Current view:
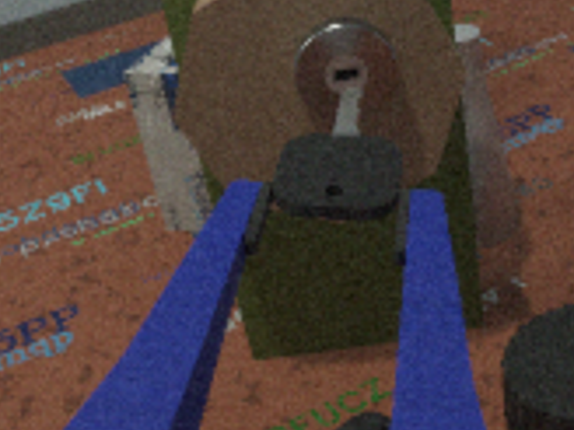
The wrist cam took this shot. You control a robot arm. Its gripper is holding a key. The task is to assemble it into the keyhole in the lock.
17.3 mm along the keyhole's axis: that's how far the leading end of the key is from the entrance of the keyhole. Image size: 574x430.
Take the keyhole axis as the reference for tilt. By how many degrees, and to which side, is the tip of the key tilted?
9° to the right
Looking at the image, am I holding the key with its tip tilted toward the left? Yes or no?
No
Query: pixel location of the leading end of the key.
(355, 90)
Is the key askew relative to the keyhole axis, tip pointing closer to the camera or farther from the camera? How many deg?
6 degrees closer
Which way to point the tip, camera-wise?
Away from the camera.
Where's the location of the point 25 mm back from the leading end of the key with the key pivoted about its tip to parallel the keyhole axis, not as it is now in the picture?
(361, 133)
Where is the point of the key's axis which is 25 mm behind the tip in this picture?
(344, 144)
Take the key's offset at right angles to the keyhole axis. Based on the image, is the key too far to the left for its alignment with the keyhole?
No
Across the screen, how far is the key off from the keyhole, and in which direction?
1.9 mm to the right
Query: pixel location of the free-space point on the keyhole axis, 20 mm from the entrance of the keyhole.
(349, 103)
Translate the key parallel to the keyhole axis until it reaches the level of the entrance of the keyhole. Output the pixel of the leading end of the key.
(352, 66)
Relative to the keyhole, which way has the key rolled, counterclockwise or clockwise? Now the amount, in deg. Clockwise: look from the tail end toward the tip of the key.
Hard to tell from this view: somewhere between 18 degrees clockwise and 23 degrees counterclockwise. I'd look again from closer, or from another side.
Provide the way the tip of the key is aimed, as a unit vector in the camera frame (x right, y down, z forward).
[0.10, -0.41, 0.90]
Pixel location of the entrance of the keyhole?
(346, 74)
